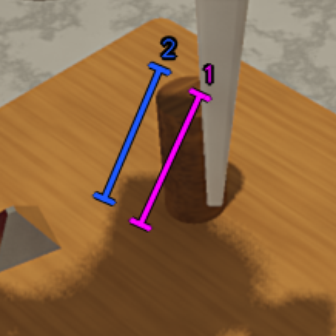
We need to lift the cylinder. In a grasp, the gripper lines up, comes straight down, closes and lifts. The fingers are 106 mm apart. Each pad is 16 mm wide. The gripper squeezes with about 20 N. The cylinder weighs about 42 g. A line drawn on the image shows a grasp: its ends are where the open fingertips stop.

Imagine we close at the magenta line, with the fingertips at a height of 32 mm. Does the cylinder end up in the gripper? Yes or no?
Yes
